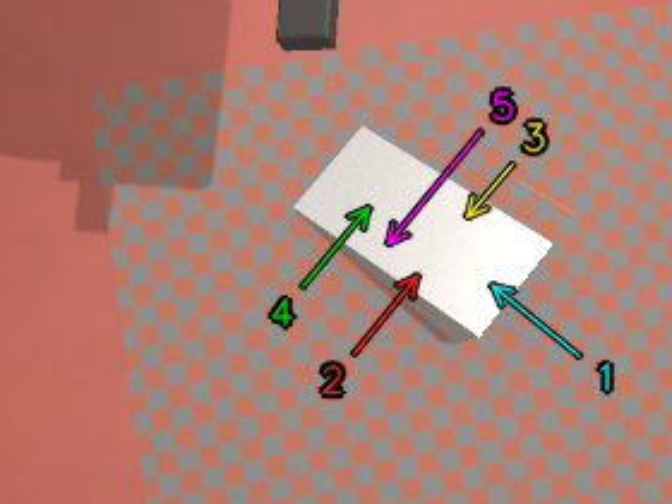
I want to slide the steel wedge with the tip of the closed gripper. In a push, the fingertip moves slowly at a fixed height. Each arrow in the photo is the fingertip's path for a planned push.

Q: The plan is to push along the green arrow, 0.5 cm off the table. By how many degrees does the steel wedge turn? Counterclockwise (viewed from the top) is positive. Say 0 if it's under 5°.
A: -26
